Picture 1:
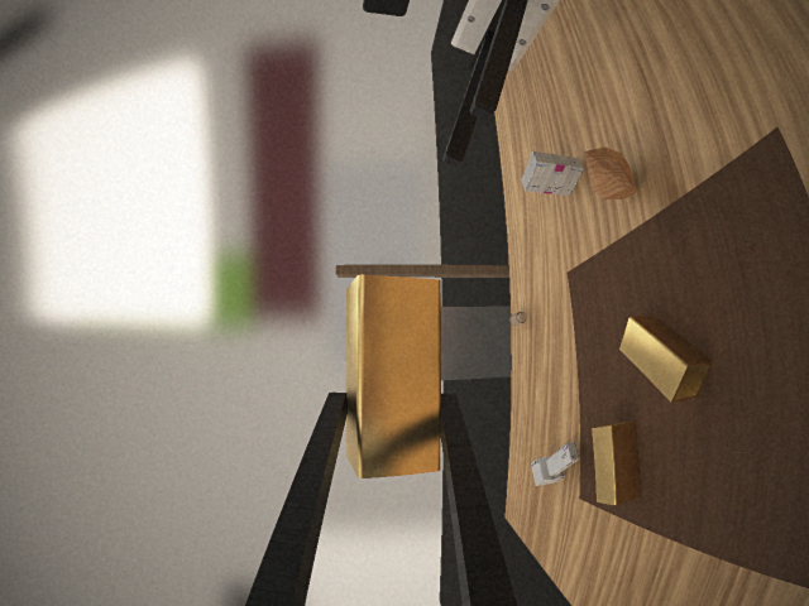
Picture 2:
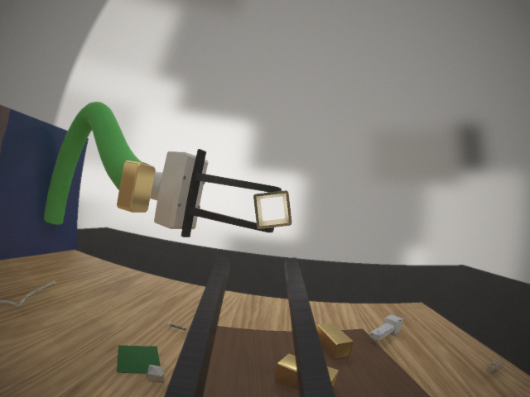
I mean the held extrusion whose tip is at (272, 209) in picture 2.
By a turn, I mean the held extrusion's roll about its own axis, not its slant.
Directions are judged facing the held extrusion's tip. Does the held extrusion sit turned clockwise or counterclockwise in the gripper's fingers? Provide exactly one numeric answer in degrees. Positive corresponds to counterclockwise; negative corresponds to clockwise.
+17
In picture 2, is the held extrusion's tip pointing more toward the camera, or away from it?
Toward
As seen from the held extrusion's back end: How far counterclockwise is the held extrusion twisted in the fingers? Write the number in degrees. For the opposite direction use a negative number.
-17
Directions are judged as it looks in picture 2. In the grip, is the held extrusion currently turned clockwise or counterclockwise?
Counterclockwise
